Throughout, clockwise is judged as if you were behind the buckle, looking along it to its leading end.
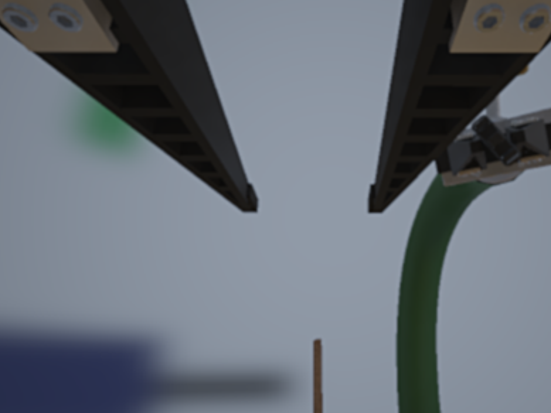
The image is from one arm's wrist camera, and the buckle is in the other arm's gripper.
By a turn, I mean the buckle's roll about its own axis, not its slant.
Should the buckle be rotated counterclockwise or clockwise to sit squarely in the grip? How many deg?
28.7° counterclockwise

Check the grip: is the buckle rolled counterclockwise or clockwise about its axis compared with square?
Clockwise
